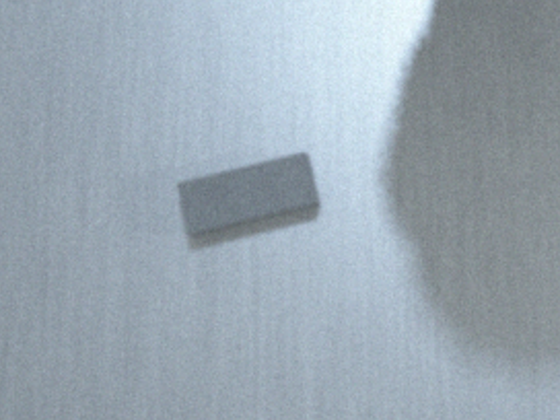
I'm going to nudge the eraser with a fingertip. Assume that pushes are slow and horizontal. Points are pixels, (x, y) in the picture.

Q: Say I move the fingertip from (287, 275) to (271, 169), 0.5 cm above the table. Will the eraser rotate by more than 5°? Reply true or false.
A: true
